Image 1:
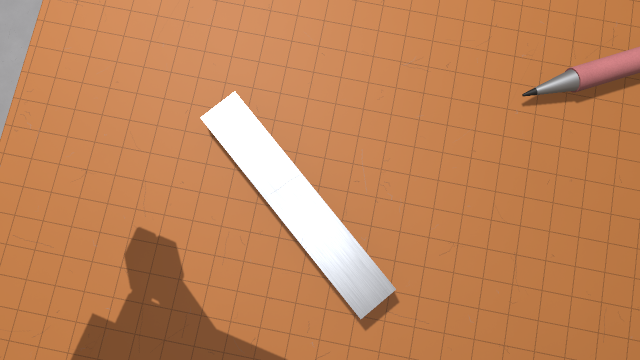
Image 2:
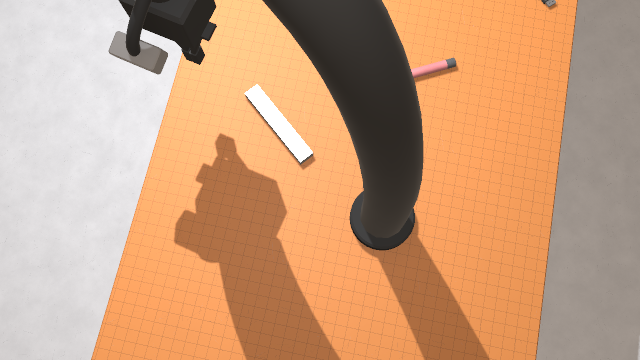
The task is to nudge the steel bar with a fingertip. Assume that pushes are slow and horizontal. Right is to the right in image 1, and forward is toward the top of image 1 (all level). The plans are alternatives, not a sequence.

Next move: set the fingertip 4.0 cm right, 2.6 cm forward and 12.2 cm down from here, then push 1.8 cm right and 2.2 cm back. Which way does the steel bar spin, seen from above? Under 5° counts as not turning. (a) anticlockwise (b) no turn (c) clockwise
b

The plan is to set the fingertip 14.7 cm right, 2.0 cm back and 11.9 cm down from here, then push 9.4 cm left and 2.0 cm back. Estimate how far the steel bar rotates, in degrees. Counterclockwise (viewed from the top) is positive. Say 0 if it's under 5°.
36

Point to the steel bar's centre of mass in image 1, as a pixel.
(296, 202)
